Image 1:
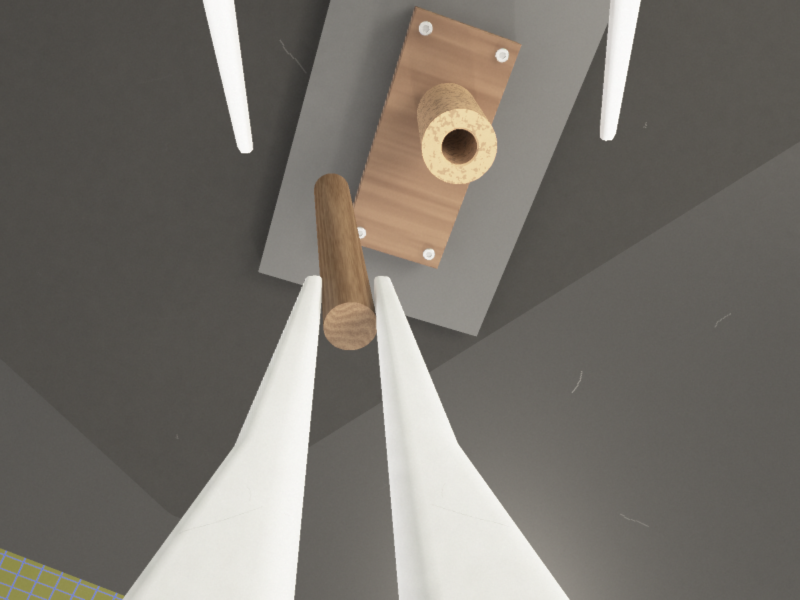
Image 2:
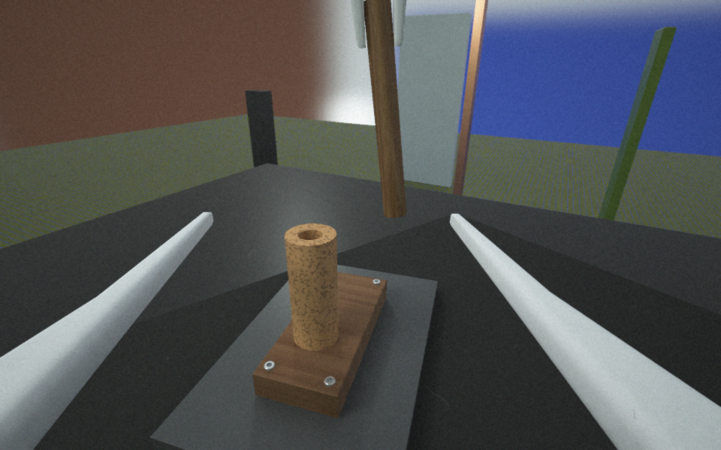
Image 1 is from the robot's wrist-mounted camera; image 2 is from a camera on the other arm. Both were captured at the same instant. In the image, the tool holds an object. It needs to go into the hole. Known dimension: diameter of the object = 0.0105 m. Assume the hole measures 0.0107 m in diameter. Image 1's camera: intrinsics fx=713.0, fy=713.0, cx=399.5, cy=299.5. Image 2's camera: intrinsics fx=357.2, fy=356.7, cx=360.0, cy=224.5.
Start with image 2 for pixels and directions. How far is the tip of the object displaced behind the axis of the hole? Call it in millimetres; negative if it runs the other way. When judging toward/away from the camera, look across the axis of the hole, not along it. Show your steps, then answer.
Image 2: tip at x=395, y=213, hole at x=310, y=233
Image 1: tip at x=331, y=190, hole at x=459, y=147
Let g be the gap along the axis, d the offset away from image 2's camera, and s the offset to the right in image 2
s ≈ 38.1 mm
In image 2 it looks 7.2 mm out along the axis: 0.9 g + 0.43 d - 0.06 s = 7.2
In image 1 it looks -2.1 mm out along the axis: 0.23 g + 0.9 d - 0.37 s = -2.1
Solving: g = 4.8 mm, d = 12.1 mm
Answer: 12.1
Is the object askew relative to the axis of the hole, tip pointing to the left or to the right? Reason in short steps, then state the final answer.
Tip at x=395, y=213
50 mm back along its center line: x=385, y=101
If it were straight, that would be at x=401, y=100
The difference has a component of 15.1 px to the left
At about 2.43 px/mm, that's 15.1 / 2.43 = 6.2 mm
Its tail end leans asin(6.2 / 50) = 7° that way, so its tip points to the right
Answer: Right
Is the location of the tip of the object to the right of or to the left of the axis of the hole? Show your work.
Tip at x=395, y=213, hole at x=310, y=233
Gap along the axis ≈ 4.6 mm
Pushed straight in, it lands at x=394, y=222
Its miss has a component of 83.9 px to the right
Scale that way ≈ 2.2 px/mm
Offset = 83.9 / 2.2 = 38.1 mm
Answer: Right
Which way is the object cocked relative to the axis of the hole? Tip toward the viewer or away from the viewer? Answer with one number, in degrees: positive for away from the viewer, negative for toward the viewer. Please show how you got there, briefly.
If it were straight, the object would be seen about 68° from end-on
It's seen about 69° from end-on
Its tail end leans 69 - 68 = 1° away from the viewer, so its tip points toward the viewer
Answer: -1
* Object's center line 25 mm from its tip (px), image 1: x=335, y=218
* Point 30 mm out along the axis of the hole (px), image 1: x=468, y=172
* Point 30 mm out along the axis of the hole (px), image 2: x=307, y=167
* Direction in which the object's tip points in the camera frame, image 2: [0.12, 0.92, 0.38]
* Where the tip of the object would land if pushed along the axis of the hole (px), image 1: x=332, y=186
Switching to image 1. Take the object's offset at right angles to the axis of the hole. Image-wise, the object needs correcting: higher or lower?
Higher
